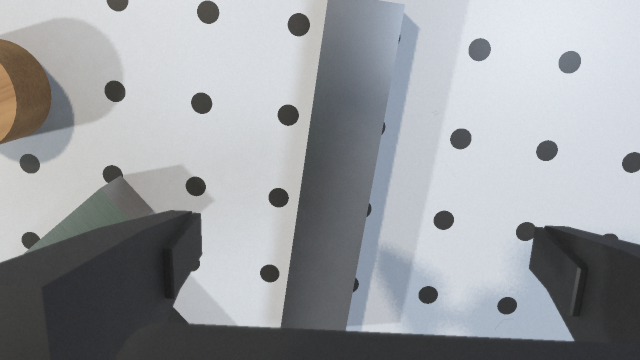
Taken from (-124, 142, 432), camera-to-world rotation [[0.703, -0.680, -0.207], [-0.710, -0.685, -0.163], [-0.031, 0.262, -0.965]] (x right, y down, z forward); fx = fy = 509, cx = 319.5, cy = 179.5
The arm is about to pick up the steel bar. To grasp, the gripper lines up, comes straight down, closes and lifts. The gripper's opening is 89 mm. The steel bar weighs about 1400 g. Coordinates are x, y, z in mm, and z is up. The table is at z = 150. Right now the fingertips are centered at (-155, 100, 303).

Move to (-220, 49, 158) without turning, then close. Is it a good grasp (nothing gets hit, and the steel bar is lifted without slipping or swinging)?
No

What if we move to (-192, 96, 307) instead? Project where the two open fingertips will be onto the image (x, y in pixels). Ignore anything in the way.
(123, 332) and (439, 346)
